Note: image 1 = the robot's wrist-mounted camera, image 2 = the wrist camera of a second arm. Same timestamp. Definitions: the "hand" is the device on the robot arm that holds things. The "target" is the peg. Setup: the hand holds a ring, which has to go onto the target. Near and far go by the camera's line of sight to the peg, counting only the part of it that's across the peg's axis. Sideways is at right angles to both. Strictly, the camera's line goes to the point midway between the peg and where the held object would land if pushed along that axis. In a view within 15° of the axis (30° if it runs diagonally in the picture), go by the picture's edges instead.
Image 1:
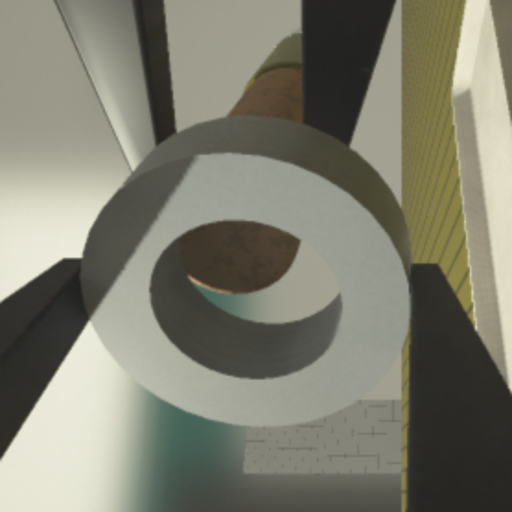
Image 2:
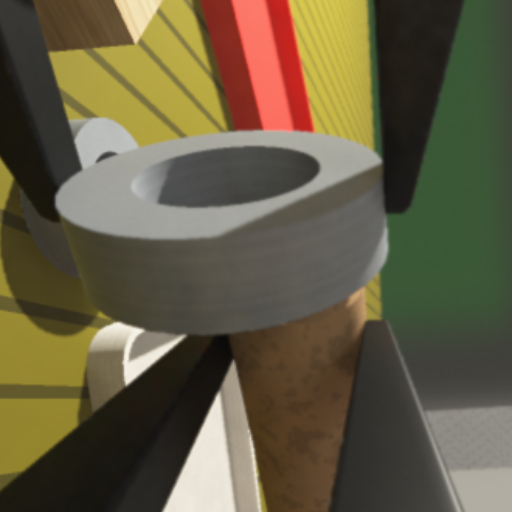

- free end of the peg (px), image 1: (225, 239)
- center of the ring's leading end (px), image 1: (265, 253)
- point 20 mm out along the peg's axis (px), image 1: (190, 305)
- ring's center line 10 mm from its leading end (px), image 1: (252, 287)
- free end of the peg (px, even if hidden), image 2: (292, 275)
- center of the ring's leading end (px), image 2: (244, 255)
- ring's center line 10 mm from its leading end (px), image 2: (234, 199)
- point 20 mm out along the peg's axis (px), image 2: (276, 162)
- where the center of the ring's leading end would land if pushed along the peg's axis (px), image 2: (248, 275)
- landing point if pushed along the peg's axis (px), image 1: (269, 242)
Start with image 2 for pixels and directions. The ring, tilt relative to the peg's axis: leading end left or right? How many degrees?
0 degrees
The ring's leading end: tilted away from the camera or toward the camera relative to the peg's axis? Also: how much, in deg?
2 degrees toward
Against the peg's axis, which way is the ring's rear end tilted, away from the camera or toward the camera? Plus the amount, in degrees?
2 degrees away
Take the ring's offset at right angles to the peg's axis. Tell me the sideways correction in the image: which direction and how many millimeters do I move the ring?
Right, 7.1 mm
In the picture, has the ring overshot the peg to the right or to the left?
It has overshot to the left.
